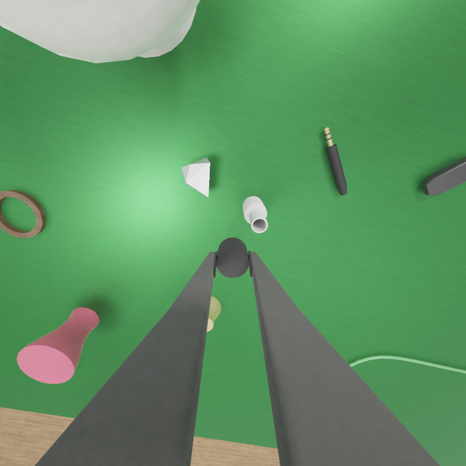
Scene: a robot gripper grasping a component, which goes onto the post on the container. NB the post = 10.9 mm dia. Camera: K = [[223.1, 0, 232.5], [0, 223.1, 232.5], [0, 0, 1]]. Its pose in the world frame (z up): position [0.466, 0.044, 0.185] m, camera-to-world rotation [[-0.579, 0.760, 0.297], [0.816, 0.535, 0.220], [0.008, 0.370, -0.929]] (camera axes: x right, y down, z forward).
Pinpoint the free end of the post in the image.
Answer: x=259, y=225
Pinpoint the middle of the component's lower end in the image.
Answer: x=232, y=250
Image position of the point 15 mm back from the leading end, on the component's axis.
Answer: x=232, y=264
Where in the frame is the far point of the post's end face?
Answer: x=260, y=233
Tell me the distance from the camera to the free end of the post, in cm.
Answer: 14.7 cm
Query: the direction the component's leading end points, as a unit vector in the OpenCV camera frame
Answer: [-0.01, -0.36, 0.93]
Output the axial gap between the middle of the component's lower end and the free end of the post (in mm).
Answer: 25 mm
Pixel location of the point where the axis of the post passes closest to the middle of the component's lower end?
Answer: x=265, y=241
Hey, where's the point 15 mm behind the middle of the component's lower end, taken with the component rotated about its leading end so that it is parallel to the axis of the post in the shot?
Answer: x=232, y=264
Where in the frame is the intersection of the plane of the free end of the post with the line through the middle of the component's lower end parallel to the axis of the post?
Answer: x=232, y=233
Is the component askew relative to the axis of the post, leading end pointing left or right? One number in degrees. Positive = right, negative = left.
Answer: 0
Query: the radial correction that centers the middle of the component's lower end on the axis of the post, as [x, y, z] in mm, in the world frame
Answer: [-14.9, 11.2, 0.0]
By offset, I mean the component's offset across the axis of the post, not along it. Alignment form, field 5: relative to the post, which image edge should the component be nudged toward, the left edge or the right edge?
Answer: Right edge
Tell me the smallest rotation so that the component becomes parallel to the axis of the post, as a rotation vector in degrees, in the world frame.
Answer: [0, 0, 0]
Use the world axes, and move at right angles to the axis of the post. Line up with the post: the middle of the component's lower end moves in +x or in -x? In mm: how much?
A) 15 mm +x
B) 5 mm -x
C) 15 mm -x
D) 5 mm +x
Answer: C
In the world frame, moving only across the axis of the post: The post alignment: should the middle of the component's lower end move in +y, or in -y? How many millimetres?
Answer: +y, 11 mm
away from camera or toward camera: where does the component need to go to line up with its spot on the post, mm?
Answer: toward camera, 2 mm
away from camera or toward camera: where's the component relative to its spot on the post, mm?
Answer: away from camera, 2 mm
